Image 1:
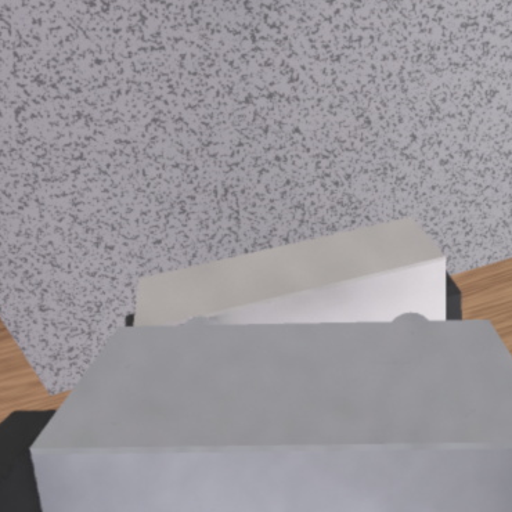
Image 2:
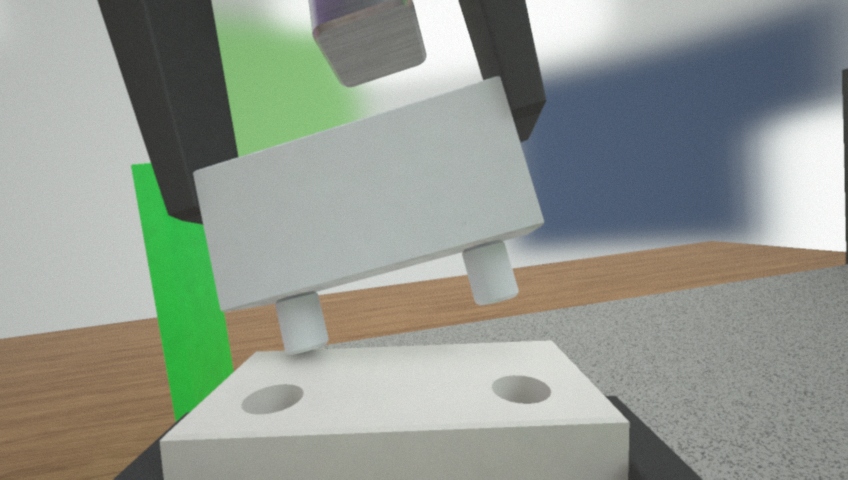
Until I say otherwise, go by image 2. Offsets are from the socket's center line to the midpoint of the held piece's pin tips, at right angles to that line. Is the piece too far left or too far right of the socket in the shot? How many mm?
Right, 0.9 mm
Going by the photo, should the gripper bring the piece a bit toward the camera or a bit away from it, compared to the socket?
A bit toward the camera, 13.6 mm.
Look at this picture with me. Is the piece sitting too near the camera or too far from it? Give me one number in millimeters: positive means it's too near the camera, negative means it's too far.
-13.6 mm
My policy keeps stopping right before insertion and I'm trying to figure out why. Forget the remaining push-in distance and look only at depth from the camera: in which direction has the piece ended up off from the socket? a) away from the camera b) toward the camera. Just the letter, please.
a
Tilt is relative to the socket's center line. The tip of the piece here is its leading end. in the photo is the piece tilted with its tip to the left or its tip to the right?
right
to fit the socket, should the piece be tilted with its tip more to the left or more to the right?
left
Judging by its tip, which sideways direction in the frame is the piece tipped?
Right
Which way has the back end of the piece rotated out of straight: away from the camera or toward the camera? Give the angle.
Away from the camera, 13°
